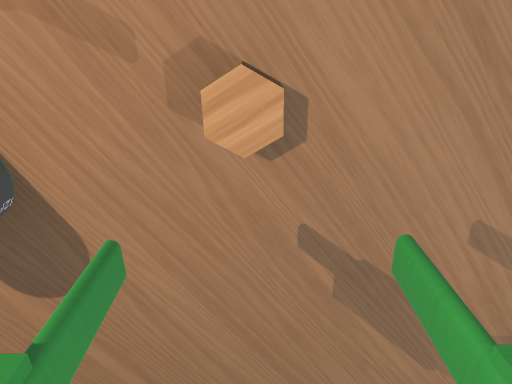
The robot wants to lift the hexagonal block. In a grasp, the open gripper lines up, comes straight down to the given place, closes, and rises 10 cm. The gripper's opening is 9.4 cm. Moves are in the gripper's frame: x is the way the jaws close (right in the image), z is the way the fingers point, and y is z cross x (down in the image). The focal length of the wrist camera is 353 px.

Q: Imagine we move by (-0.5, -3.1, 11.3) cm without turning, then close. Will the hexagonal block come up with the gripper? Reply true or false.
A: true

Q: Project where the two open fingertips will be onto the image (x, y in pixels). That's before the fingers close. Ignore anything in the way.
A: (170, 108) and (324, 105)

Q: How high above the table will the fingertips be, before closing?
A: 1.9 cm

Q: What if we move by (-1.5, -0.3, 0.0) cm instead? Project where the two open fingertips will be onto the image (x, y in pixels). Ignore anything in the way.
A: (79, 251) and (348, 246)

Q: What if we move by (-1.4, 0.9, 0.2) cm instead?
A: (95, 276) and (349, 271)

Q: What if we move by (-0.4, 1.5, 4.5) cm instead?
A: (152, 230) and (345, 226)

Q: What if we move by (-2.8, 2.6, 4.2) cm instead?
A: (106, 254) and (297, 250)
